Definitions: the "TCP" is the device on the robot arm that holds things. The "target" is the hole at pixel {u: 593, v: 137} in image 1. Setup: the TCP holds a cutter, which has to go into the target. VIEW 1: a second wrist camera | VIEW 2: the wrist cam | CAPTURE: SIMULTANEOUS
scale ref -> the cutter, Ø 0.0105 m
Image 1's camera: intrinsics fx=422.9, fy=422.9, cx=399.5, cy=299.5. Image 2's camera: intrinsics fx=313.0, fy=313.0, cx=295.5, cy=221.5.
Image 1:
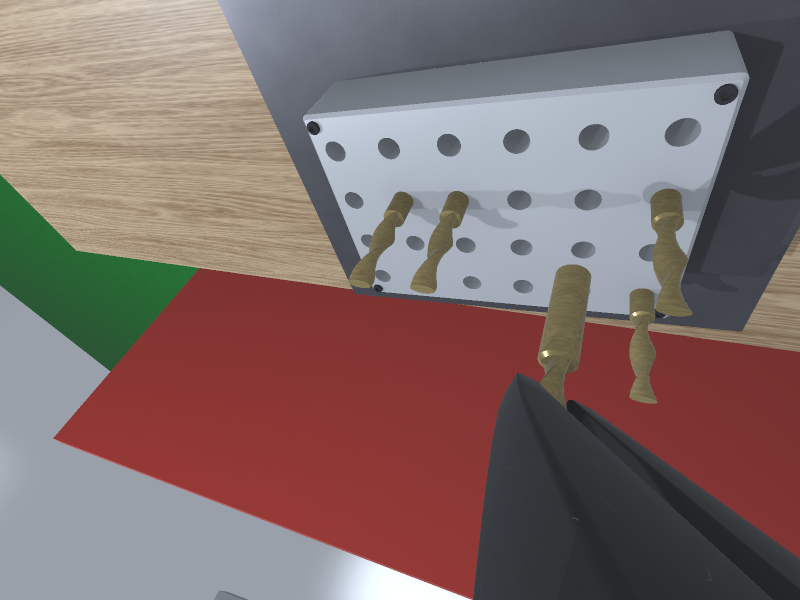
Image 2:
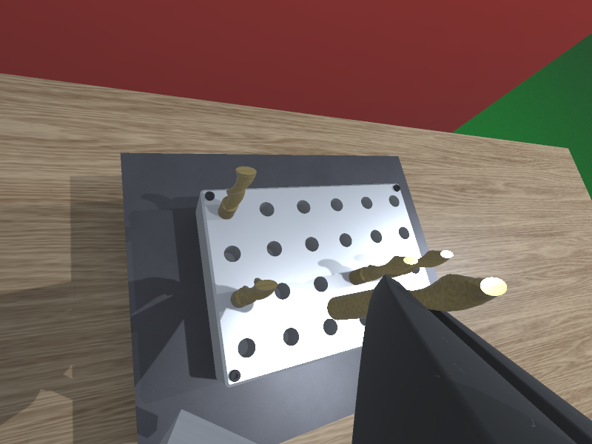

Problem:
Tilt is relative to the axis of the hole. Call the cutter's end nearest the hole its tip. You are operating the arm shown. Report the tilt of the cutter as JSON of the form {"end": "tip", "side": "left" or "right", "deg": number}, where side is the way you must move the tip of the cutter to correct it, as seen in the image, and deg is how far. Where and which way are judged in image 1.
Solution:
{"end": "tip", "side": "left", "deg": 2}
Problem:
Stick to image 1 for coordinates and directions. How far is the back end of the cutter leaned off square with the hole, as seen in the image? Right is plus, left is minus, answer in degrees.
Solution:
-2°
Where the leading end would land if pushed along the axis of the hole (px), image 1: (586, 166)
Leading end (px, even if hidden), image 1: (573, 274)
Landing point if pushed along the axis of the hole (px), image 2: (289, 316)
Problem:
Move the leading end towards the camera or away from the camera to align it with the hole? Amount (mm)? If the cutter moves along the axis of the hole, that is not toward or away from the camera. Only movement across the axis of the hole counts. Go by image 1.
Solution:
12.1 mm towards
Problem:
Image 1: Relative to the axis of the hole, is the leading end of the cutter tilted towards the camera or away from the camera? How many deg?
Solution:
1 deg away
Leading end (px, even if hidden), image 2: (335, 308)
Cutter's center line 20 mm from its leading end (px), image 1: (564, 322)
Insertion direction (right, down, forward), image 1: [0.32, -0.74, 0.58]
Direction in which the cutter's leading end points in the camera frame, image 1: [0.36, -0.73, 0.58]
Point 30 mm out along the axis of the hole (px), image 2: (310, 336)
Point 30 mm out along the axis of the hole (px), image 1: (588, 183)
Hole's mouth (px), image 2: (291, 336)
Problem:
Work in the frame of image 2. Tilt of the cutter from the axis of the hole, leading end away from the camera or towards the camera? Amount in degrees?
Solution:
2 deg towards
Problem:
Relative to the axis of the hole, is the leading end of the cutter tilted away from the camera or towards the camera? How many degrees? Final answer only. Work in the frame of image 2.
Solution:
2 deg towards
